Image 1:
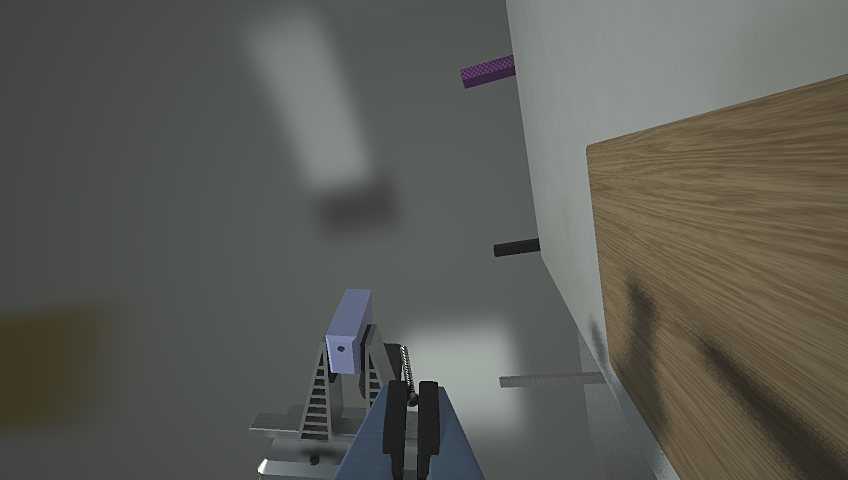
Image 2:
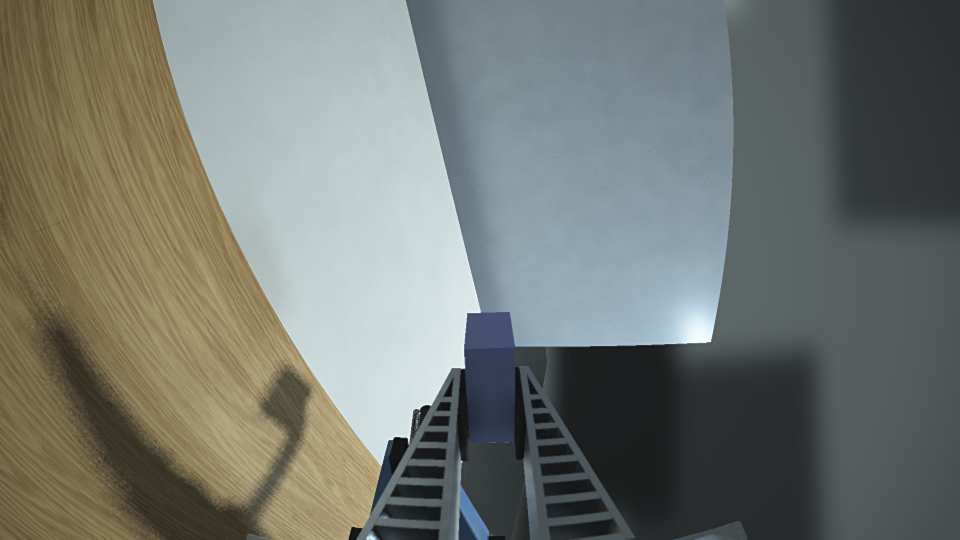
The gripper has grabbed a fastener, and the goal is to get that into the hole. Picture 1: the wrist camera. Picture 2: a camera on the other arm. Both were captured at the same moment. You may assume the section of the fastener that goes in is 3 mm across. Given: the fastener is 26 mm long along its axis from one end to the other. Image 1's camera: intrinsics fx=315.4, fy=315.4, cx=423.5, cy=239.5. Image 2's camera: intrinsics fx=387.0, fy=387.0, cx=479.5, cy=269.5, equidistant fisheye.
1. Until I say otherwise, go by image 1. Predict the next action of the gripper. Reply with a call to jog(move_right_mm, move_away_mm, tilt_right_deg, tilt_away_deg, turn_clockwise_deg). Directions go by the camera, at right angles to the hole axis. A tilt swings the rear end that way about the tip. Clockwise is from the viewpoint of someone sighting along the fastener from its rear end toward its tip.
jog(-25.6, 15.5, -12, 6, 0)
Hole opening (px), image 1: (341, 349)
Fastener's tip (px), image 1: (403, 348)
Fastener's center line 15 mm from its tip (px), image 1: (408, 377)
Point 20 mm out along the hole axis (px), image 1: (327, 388)
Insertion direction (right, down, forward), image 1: [0.04, -0.46, 0.89]
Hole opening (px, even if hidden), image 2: (490, 412)
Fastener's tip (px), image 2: (416, 411)
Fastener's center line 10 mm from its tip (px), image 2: (414, 428)
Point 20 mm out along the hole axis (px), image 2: (491, 452)
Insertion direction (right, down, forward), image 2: [-0.03, -0.95, -0.30]
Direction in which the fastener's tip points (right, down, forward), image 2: [0.19, -0.92, -0.35]
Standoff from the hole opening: 0.0065 m
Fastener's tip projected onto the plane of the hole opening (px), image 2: (414, 397)
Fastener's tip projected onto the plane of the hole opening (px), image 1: (405, 336)
